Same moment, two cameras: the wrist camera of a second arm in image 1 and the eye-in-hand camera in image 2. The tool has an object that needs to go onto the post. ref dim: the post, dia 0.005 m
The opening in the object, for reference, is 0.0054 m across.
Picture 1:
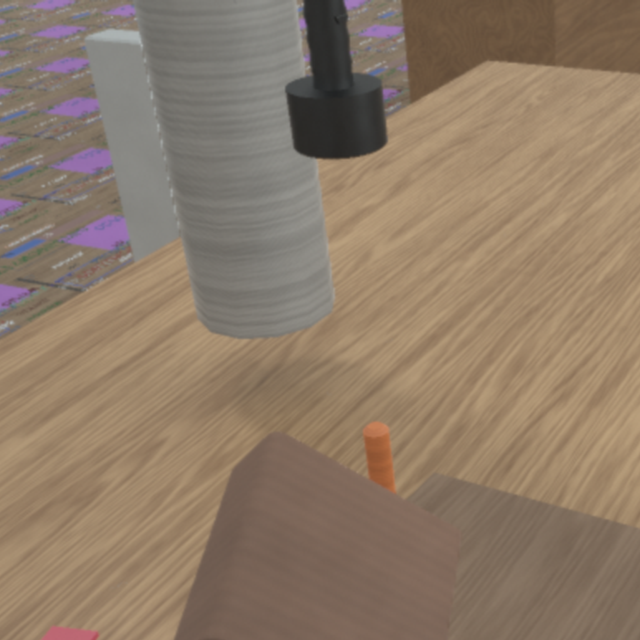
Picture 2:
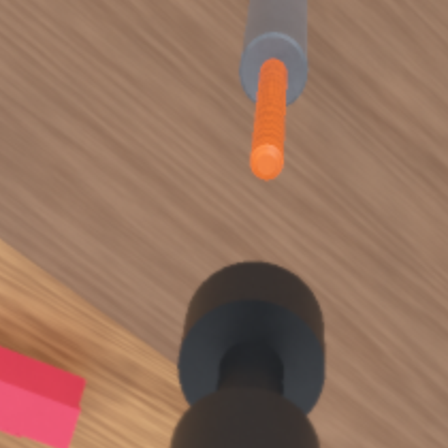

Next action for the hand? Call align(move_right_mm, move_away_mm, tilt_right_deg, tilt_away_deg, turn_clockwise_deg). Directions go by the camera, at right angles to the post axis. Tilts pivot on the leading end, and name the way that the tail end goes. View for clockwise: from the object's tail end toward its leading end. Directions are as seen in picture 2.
align(0.0, 0.0, 0, 0, 0)
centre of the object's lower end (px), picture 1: [341, 144]
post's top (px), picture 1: [375, 425]
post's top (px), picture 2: [266, 164]
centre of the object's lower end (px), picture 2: [254, 330]
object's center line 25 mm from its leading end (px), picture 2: [246, 442]
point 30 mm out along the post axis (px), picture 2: [261, 240]
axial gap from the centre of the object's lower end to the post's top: 56.9 mm
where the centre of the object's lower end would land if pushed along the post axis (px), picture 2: [266, 164]
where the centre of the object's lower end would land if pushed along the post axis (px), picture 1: [375, 425]
